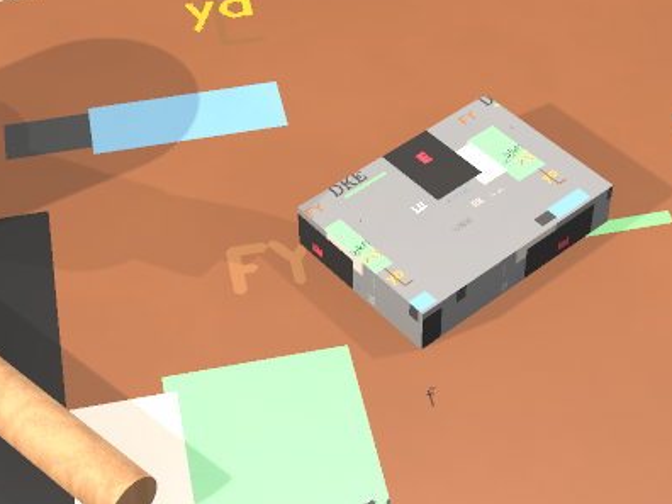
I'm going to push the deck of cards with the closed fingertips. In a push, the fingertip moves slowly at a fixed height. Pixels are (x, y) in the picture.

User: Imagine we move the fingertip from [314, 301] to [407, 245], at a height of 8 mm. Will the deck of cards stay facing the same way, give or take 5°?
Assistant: Yes.
